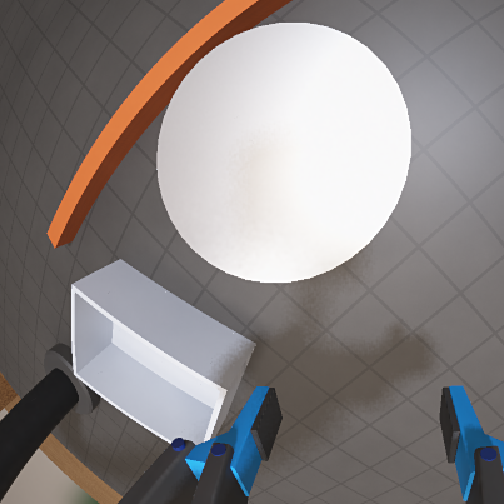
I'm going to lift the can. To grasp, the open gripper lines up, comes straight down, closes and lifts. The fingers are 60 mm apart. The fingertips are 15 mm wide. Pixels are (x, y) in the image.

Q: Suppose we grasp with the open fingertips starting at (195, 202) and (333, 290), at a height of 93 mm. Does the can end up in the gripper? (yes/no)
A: no
